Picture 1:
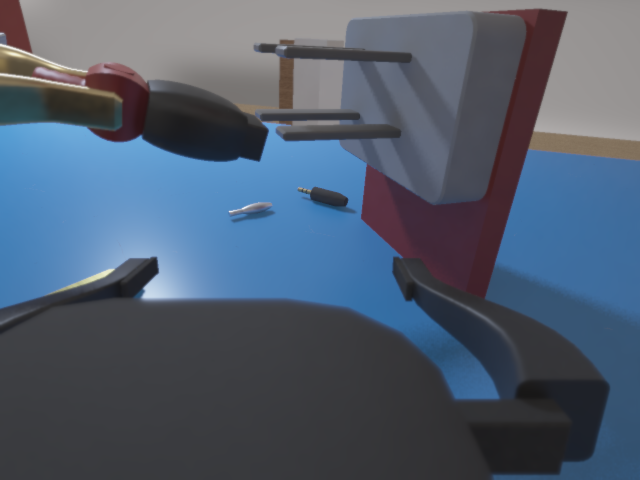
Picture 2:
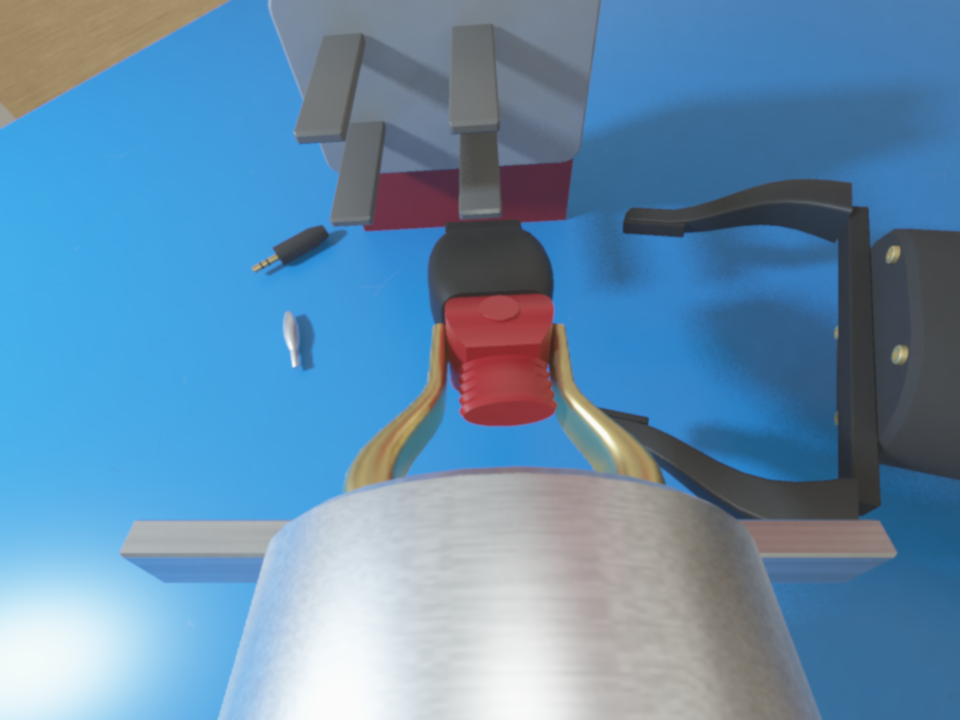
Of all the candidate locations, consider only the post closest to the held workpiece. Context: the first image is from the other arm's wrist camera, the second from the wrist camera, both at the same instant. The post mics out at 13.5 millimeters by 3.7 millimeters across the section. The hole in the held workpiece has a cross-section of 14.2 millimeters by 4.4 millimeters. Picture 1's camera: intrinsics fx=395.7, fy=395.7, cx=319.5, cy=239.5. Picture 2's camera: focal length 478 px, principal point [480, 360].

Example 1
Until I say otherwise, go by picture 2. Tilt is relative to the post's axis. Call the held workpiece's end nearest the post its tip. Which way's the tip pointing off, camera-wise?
Away from the camera.
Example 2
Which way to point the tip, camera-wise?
Toward the camera.
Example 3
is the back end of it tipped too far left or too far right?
right
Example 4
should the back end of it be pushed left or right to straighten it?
left
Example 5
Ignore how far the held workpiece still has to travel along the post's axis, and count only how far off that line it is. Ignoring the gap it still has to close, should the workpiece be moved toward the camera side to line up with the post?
Yes
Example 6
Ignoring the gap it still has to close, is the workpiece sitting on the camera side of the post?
No
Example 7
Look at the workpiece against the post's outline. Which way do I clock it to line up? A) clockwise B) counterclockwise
B
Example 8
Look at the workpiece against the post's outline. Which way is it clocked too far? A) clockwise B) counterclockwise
A
